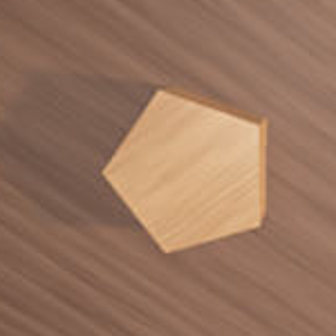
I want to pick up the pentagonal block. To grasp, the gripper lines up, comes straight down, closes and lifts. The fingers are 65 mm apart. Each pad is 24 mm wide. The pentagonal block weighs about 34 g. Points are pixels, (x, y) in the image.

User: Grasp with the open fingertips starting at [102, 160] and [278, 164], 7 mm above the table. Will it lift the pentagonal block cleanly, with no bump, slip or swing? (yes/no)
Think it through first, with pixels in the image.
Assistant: Way in: clear.
The fingers overlap it by 21 mm from their tips.
Width at the pads: 52 mm
Once gripped, the pads press on it head-on.
Weight: about 34 g
Center of mass: [197, 168], 2 mm horizontally from the middle of where it's gripped
The pads can hold that.
Answer: yes
